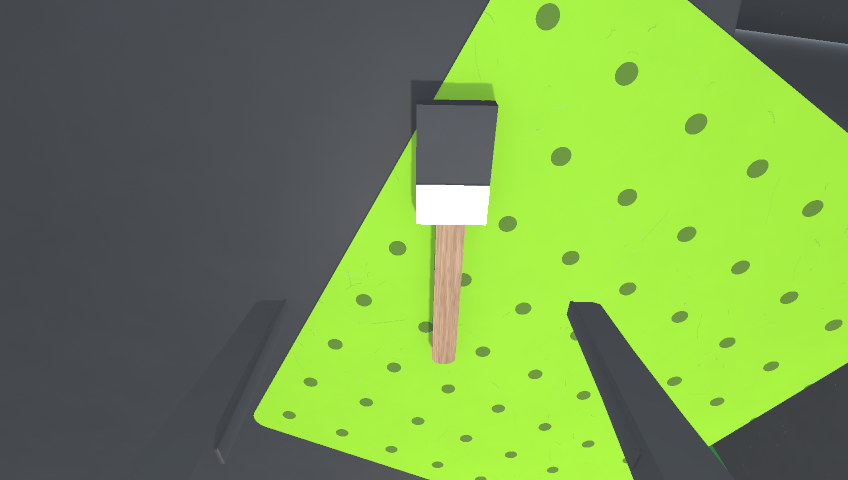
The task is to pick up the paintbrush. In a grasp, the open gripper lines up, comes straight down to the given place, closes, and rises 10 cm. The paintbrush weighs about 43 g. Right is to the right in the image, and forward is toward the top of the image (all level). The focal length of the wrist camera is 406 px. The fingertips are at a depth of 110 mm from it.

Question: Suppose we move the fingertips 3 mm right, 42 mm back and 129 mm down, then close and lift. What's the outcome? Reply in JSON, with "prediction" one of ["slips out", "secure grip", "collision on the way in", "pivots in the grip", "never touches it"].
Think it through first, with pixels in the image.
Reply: Open fingertips: [369, 215] and [496, 215]
Their height above the table: 15 mm
Way in: clear.
Between the pads: nothing. They close 2 mm short of it.
Answer: {"prediction": "never touches it"}

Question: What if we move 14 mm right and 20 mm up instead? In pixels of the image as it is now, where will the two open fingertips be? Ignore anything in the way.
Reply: [323, 363] and [655, 366]

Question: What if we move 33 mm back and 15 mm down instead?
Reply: [317, 349] and [537, 350]

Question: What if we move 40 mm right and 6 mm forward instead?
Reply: [435, 289] and [725, 290]

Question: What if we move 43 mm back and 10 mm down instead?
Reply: [318, 379] and [536, 380]

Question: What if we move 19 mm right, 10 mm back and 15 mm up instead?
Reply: [351, 377] and [652, 379]

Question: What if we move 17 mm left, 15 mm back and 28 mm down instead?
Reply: [270, 283] and [486, 284]

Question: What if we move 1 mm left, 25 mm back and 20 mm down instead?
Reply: [316, 320] and [535, 322]
